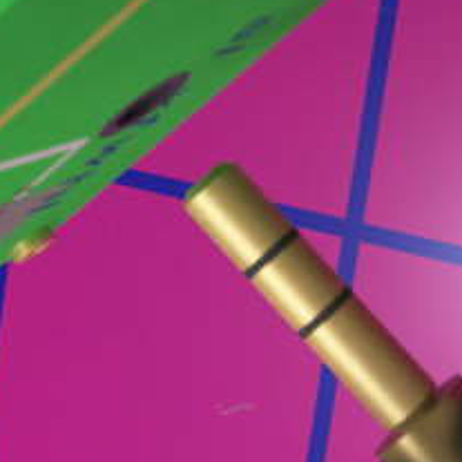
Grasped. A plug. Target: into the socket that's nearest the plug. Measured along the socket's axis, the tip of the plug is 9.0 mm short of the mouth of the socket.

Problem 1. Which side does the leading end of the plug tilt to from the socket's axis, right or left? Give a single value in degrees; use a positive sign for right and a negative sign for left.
-6
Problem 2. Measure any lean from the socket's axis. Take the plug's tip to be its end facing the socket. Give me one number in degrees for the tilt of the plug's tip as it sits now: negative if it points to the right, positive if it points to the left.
+6°
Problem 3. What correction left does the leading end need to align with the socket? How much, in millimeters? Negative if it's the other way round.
0.3
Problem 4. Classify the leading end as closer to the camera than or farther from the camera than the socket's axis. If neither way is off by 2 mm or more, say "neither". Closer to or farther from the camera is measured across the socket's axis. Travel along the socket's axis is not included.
neither
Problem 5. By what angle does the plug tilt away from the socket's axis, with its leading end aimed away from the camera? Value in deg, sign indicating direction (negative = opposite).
-5
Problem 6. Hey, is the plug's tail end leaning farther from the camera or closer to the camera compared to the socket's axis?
farther
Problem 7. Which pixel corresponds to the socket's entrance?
(144, 104)
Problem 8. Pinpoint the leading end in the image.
(203, 178)
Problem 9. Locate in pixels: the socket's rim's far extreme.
(148, 109)
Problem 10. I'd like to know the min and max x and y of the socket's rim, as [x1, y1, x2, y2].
[115, 83, 173, 126]
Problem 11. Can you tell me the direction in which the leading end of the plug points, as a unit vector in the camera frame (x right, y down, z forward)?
[-0.67, -0.74, -0.02]
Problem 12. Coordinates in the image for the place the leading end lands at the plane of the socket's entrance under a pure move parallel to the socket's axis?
(147, 102)
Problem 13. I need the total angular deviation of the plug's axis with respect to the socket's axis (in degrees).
8 degrees
